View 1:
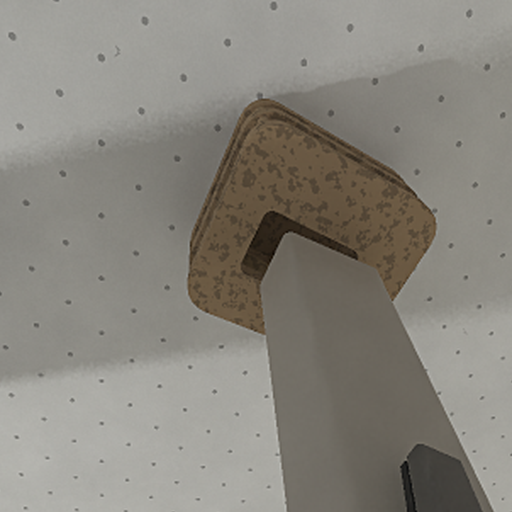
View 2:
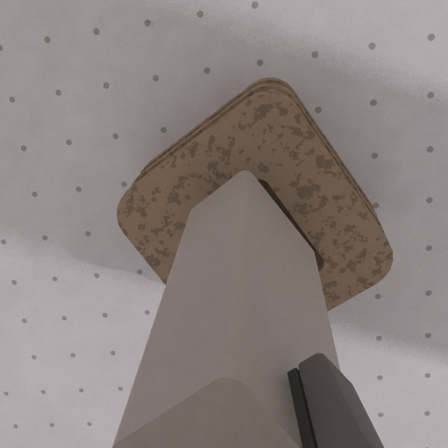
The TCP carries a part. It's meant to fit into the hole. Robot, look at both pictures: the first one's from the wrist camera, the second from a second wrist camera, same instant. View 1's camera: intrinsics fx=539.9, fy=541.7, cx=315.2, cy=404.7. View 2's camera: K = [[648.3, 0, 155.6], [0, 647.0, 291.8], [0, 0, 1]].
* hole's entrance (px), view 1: [299, 262]
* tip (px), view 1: [319, 280]
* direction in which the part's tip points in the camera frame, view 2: [0.14, -0.40, 0.90]
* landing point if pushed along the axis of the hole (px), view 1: [315, 270]
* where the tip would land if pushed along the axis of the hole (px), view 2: [252, 226]
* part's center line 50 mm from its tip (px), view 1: [344, 365]
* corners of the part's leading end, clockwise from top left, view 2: [185, 213], [246, 166], [318, 256], [257, 298]
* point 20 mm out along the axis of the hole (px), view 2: [262, 265]
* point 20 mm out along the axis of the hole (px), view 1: [307, 288]

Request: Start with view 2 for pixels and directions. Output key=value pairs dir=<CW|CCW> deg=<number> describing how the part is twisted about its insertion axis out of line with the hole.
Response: dir=CCW deg=2

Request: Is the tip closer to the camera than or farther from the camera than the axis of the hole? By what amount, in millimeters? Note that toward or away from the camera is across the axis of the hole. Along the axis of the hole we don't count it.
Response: closer, 5 mm

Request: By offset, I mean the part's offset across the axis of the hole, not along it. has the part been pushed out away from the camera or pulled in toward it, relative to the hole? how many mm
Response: pulled in toward the camera, 5 mm

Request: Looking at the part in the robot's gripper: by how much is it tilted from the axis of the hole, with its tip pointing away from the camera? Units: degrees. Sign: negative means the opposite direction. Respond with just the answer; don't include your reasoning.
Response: 1

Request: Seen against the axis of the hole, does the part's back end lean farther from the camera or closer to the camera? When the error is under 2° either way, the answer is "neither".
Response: neither
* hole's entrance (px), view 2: [264, 242]
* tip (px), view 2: [252, 234]

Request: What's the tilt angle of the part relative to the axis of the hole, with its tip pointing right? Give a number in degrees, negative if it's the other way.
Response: -1

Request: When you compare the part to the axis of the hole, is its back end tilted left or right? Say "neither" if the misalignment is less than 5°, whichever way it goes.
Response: neither
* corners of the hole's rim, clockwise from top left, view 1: [267, 207], [361, 253], [327, 309], [237, 270]

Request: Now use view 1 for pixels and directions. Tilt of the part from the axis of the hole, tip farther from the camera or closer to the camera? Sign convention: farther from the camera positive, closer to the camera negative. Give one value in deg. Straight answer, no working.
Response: -1
